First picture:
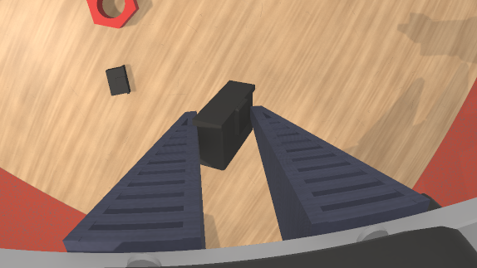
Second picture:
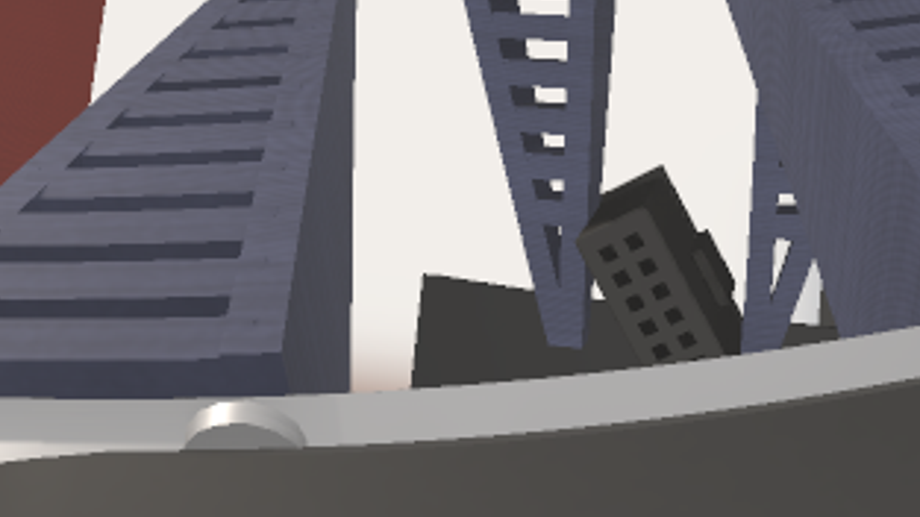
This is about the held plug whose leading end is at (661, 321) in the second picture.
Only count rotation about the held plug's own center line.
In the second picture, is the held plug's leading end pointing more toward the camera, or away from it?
Toward

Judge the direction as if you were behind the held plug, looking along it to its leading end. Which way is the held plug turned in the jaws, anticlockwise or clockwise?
Clockwise

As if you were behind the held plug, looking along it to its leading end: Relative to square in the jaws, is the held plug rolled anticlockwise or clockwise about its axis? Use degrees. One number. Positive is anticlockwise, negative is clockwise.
-30
